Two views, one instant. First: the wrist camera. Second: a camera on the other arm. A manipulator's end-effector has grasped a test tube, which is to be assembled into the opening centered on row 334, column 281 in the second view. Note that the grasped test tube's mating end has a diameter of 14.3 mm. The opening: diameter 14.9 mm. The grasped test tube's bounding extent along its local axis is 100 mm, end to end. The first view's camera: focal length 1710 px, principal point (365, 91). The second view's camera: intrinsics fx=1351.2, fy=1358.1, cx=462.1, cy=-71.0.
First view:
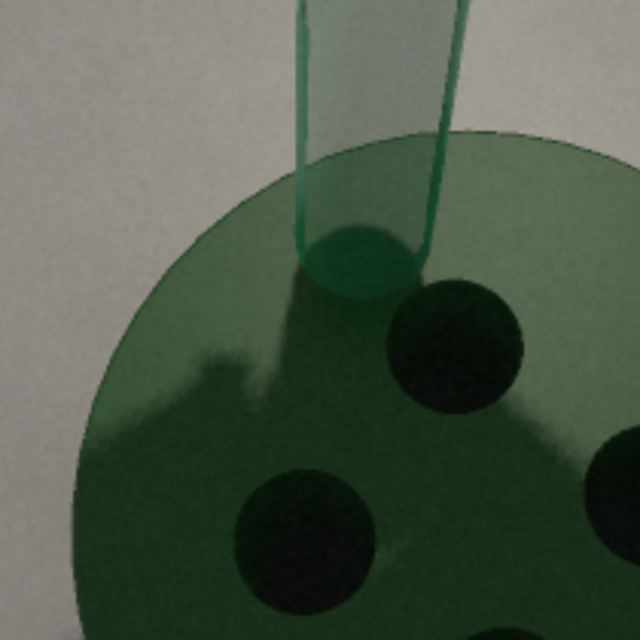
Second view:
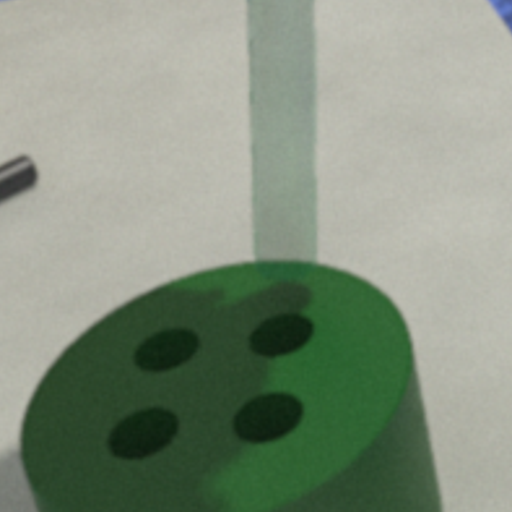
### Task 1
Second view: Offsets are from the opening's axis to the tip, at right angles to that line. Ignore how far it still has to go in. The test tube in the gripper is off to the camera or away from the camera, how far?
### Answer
Away from the camera, 12.6 mm.

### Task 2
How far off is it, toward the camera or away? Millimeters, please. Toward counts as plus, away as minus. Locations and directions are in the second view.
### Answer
-12.6 mm

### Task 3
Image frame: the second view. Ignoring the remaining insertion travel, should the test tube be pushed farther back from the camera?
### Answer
No.

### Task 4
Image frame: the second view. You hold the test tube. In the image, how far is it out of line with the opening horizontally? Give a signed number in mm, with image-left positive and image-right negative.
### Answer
-4.3 mm

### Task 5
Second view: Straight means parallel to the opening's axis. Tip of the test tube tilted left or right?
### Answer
Left

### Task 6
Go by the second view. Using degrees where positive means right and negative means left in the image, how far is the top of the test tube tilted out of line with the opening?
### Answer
10°

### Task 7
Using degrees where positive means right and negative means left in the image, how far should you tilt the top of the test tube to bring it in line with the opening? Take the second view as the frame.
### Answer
-10°
